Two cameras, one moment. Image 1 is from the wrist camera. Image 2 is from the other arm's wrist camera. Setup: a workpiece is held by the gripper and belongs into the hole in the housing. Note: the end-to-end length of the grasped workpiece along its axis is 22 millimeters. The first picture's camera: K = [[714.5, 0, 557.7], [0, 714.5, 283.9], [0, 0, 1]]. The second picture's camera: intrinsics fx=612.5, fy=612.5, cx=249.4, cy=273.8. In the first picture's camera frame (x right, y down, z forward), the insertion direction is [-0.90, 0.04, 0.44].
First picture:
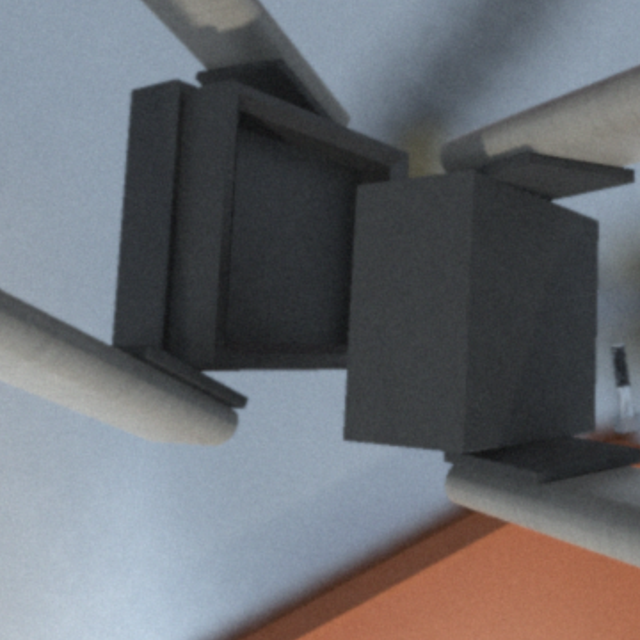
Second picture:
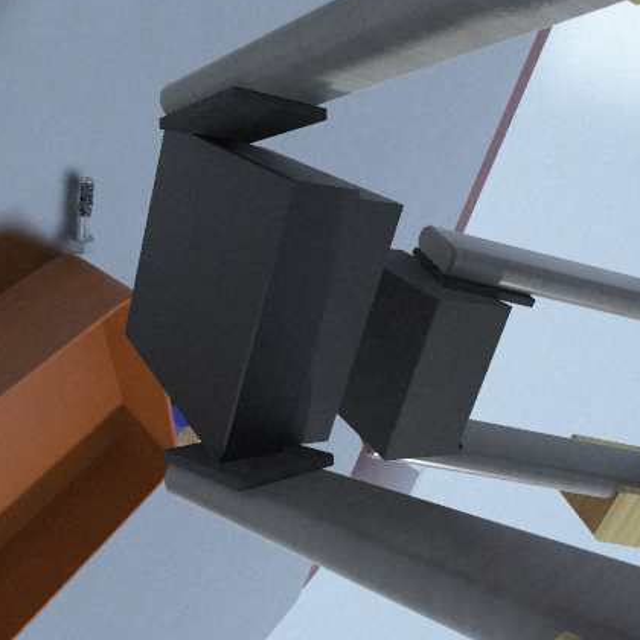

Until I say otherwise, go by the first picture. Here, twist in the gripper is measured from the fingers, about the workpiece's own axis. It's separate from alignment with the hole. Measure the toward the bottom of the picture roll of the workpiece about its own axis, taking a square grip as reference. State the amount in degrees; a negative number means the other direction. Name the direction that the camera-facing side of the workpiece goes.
-5

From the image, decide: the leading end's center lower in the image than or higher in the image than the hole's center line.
Lower

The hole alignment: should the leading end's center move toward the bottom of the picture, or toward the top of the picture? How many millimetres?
Up, 15.0 mm

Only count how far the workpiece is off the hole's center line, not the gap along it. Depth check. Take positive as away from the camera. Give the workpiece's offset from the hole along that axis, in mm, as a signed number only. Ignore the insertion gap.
-1.5

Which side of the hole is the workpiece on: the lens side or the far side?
the lens side

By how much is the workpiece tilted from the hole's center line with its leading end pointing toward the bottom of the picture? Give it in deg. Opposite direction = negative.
0

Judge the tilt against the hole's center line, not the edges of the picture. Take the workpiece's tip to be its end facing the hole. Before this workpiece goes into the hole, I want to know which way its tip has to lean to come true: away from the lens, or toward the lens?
Toward the lens

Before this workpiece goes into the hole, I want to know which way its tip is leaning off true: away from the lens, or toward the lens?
Away from the lens
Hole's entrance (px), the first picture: (327, 240)
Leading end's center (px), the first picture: (432, 319)
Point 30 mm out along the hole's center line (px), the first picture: (461, 229)
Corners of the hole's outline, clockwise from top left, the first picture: (248, 107), (398, 165), (391, 346), (234, 340)
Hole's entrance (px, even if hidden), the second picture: (293, 280)
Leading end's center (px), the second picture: (358, 343)
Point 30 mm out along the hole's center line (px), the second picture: (397, 285)
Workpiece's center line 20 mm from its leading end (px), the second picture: (421, 345)
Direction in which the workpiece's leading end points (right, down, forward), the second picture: [-0.87, -0.08, -0.48]
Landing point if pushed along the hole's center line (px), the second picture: (273, 344)
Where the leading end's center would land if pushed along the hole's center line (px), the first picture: (326, 320)
